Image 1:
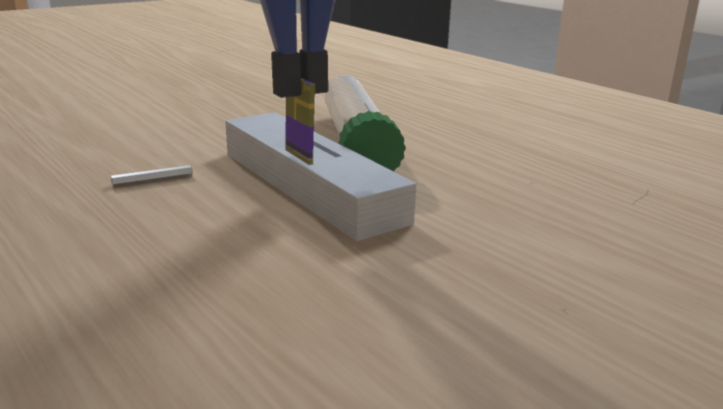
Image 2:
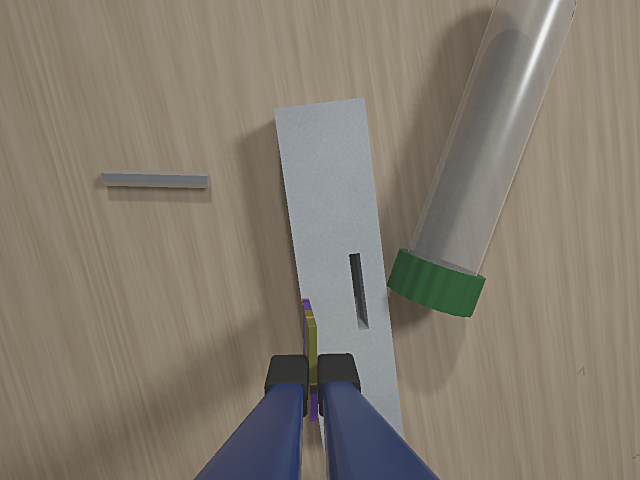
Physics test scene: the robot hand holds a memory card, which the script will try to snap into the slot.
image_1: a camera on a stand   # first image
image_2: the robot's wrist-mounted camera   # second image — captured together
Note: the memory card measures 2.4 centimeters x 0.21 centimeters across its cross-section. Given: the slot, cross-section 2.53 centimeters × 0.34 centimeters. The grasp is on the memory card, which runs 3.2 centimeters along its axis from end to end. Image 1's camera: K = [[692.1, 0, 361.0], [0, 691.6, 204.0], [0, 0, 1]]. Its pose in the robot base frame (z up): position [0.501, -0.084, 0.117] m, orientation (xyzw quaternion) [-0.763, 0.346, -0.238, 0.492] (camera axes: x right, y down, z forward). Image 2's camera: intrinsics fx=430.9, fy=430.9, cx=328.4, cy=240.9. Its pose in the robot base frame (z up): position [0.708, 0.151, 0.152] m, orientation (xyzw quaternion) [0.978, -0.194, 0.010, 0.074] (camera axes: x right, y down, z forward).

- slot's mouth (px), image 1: (323, 148)
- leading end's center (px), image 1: (298, 157)
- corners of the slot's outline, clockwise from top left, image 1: (304, 141), (311, 139), (342, 156), (335, 157)
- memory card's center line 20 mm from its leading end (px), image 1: (299, 109)
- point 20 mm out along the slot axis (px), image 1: (323, 103)
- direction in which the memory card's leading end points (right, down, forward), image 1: [-0.05, 0.94, 0.33]
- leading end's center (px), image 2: (306, 335)
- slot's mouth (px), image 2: (359, 292)
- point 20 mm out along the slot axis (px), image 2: (367, 310)
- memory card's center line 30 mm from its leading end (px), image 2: (312, 371)
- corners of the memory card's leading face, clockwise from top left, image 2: (302, 298), (308, 298), (310, 372), (303, 372)
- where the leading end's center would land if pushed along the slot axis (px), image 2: (306, 332)
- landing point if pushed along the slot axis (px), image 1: (298, 163)
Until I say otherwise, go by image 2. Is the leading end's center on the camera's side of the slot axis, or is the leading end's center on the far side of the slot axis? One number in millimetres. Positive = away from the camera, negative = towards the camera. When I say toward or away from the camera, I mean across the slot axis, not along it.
+10.0
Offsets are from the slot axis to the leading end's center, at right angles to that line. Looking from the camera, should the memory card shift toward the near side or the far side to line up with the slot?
Near side
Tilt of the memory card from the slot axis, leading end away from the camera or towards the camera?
away
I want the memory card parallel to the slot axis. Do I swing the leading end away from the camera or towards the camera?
towards
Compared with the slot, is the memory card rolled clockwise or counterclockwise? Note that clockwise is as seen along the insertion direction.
clockwise
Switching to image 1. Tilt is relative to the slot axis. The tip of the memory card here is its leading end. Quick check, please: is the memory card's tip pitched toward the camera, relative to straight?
Yes
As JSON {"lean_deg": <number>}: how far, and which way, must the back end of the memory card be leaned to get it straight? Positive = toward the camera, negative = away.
{"lean_deg": 5}
